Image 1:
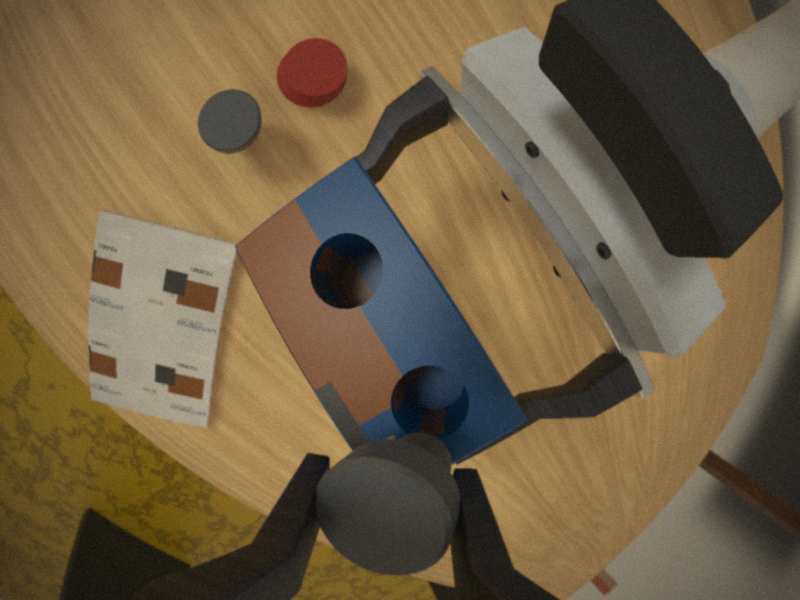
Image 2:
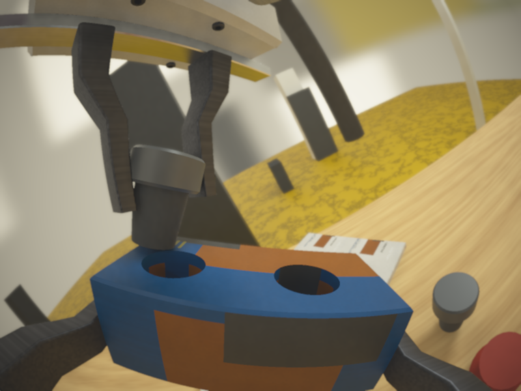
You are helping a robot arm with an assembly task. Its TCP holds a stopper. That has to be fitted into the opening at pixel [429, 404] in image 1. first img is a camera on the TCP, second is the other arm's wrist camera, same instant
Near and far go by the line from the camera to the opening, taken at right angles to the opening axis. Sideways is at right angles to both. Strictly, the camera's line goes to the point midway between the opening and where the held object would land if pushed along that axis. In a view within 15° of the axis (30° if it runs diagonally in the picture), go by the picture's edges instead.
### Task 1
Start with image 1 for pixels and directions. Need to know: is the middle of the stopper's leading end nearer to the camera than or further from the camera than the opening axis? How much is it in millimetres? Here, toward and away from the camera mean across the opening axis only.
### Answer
Further, 15.2 mm
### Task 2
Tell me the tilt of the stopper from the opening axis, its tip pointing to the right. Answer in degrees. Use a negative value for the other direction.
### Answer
+10
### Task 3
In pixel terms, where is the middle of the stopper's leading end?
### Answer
[421, 461]
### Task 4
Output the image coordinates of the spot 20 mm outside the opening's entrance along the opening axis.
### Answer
[423, 429]
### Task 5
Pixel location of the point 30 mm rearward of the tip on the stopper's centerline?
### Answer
[378, 521]
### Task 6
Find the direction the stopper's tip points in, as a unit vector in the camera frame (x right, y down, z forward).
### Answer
[0.30, 0.04, 0.95]
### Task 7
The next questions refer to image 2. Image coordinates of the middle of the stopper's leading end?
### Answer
[153, 242]
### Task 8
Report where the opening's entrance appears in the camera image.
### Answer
[173, 262]
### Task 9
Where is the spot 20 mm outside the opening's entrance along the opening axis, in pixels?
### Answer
[174, 196]
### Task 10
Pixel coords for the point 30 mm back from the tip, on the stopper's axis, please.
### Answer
[168, 157]
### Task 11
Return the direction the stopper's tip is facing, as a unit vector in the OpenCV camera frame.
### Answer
[-0.20, 0.98, -0.02]
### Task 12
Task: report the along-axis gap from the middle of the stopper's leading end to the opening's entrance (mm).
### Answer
1.5 mm
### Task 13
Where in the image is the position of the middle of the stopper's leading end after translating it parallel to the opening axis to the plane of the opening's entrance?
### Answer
[153, 246]
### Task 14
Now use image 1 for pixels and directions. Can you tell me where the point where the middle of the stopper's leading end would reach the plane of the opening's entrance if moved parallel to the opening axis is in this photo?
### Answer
[421, 458]
